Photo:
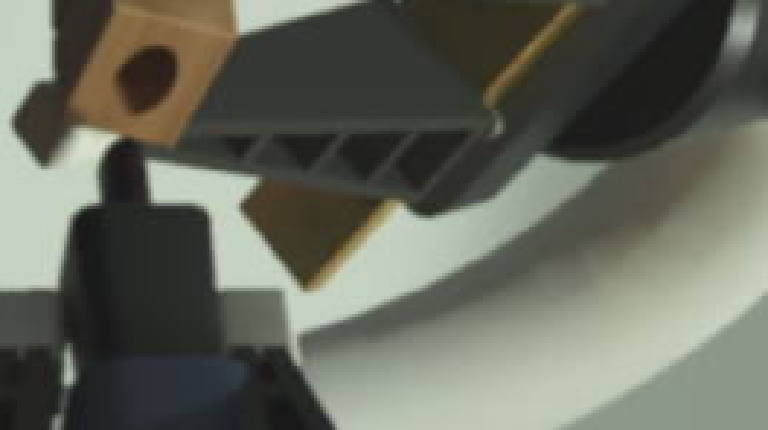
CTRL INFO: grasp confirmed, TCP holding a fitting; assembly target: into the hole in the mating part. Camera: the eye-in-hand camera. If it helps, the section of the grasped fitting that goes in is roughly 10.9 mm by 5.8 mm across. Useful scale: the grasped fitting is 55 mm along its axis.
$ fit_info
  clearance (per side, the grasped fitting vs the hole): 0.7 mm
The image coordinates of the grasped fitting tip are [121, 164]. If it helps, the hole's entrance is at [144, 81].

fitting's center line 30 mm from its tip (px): [149, 378]
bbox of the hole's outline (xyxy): [109, 45, 179, 116]
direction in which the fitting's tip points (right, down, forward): [-0.12, -0.84, 0.53]
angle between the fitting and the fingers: 24°
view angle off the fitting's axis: 51°
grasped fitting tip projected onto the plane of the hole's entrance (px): [118, 121]
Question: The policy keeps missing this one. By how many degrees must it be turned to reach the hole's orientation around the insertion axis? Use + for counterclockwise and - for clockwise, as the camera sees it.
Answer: -13°
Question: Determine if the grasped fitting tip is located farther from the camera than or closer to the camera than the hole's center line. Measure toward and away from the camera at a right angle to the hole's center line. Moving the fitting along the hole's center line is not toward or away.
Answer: farther
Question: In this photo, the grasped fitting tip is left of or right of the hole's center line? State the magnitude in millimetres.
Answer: left, 3.4 mm
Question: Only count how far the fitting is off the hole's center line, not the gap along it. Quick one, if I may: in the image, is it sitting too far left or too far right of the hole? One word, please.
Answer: left
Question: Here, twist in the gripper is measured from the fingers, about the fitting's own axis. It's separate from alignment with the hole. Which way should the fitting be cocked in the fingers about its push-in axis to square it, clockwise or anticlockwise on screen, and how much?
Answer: anticlockwise, 9°
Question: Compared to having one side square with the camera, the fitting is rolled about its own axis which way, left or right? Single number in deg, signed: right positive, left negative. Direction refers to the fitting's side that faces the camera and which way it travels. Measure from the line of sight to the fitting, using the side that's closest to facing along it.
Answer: +13
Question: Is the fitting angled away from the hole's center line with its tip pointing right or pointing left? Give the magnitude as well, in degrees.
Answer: left, 3°
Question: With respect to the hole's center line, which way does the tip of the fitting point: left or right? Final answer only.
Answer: left
